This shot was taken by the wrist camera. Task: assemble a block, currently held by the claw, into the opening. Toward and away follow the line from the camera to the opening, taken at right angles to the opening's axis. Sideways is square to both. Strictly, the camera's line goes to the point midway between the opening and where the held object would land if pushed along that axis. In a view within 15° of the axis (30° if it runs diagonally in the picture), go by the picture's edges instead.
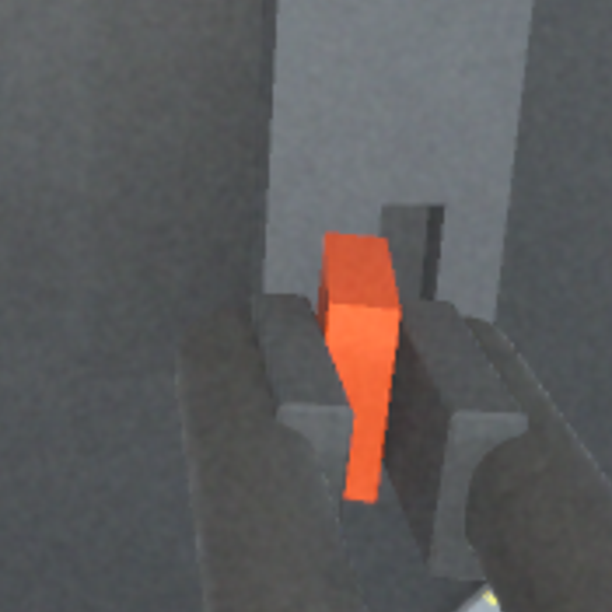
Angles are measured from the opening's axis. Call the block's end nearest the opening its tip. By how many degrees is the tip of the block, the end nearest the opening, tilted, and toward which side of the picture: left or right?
5° to the right
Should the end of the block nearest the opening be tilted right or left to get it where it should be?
left
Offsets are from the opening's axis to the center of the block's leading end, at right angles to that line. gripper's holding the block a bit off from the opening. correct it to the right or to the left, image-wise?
to the right
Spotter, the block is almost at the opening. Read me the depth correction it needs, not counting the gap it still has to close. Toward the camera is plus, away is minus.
-4 mm
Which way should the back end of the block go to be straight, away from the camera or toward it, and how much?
Away from the camera, 7 degrees.
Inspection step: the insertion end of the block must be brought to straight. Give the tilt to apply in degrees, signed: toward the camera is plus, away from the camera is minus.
7°
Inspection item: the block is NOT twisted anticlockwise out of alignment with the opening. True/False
True
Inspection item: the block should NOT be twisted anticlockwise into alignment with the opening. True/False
False
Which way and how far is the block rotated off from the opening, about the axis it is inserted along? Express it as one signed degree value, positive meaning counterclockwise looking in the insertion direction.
-2°
